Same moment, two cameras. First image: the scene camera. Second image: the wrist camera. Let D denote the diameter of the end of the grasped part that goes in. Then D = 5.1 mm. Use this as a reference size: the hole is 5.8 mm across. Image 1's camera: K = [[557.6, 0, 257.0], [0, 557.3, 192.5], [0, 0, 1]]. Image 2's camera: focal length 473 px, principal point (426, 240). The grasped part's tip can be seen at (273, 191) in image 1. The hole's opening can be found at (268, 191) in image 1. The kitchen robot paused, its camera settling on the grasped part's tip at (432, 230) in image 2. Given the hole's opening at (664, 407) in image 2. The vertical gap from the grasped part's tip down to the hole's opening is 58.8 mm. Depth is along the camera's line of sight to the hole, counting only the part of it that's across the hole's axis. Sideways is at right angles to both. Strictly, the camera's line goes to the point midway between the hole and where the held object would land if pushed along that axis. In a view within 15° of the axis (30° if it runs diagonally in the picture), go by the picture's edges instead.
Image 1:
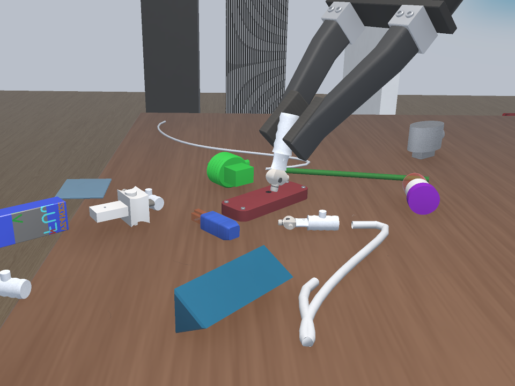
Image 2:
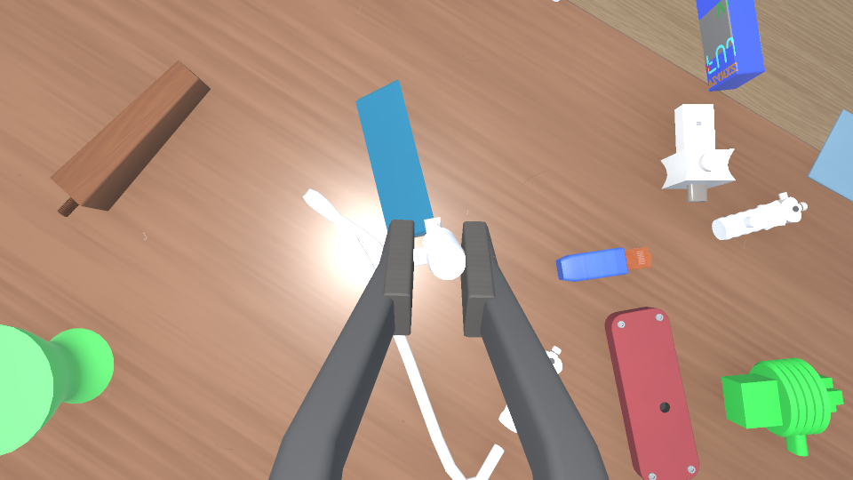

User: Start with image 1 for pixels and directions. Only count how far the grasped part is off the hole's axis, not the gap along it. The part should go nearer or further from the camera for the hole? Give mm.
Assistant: Further, 159.6 mm.
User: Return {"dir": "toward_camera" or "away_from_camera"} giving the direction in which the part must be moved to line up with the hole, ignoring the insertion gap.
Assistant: {"dir": "away_from_camera"}
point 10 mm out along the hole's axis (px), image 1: (268, 182)
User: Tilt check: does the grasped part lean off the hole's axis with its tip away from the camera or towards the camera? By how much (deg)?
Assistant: towards, 14°
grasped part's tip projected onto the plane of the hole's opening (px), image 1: (271, 269)
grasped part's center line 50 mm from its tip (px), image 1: (289, 117)
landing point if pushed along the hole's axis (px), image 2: (431, 239)
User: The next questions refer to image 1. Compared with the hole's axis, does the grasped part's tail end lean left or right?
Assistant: right
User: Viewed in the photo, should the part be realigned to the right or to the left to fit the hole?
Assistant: Left
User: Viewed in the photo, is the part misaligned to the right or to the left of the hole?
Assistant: Right
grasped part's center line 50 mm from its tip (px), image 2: (447, 261)
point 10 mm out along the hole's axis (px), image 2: (674, 412)
